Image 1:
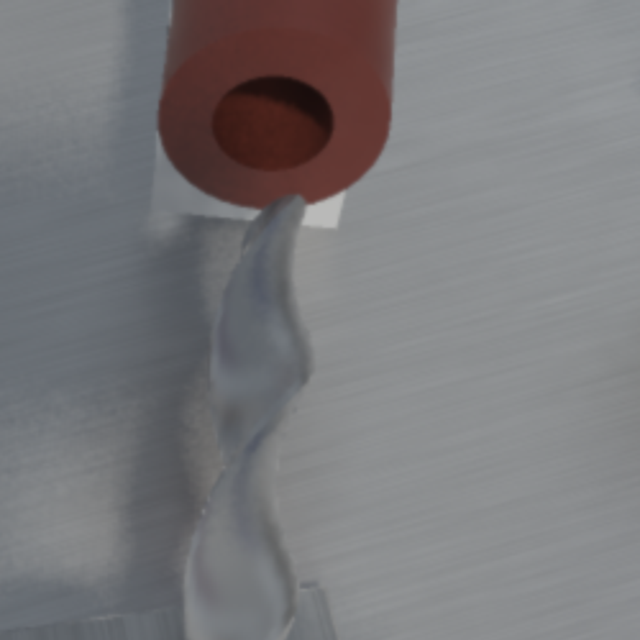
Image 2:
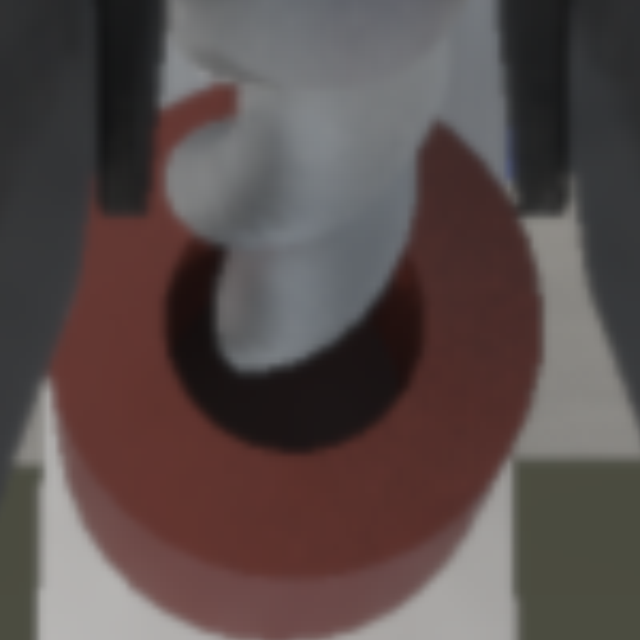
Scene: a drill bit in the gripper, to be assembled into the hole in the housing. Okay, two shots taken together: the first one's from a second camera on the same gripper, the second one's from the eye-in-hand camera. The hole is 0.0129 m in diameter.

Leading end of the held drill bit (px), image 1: [273, 228]
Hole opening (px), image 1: [272, 125]
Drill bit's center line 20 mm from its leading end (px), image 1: [259, 385]
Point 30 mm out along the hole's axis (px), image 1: [251, 348]
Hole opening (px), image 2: [294, 318]
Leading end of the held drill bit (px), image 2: [281, 258]
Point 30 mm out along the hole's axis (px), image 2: [317, 183]
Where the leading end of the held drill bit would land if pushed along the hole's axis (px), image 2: [272, 317]
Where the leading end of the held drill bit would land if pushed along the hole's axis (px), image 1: [282, 126]

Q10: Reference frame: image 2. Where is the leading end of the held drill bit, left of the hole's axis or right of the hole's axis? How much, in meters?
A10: 0.0011 m left

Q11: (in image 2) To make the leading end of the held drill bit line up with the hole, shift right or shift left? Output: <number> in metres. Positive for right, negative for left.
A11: +0.0011
